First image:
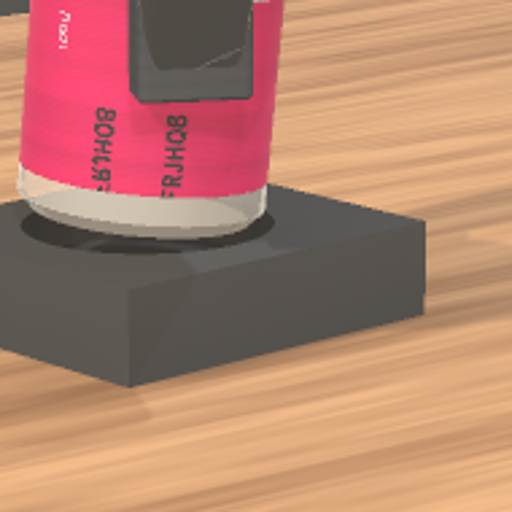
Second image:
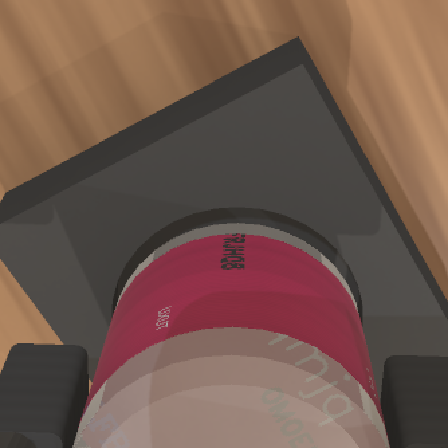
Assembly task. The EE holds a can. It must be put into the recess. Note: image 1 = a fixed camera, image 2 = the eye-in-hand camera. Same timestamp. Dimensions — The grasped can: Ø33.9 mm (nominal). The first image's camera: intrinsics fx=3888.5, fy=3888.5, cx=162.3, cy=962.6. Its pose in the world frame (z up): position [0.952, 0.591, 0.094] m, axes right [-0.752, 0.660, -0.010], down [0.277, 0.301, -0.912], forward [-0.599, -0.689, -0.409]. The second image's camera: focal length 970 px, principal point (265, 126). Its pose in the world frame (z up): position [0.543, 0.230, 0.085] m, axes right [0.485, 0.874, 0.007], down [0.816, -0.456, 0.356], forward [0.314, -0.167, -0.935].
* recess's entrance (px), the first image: (147, 223)
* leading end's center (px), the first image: (140, 212)
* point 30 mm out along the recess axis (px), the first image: (144, 1)
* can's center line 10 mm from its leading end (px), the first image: (146, 139)
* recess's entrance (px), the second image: (237, 320)
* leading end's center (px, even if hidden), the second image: (237, 333)
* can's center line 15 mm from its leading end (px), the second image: (235, 390)
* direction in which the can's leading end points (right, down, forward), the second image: [-0.01, -0.27, 0.96]
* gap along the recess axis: 1.6 mm
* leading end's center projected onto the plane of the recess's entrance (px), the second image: (237, 326)
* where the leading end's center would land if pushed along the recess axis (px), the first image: (140, 223)
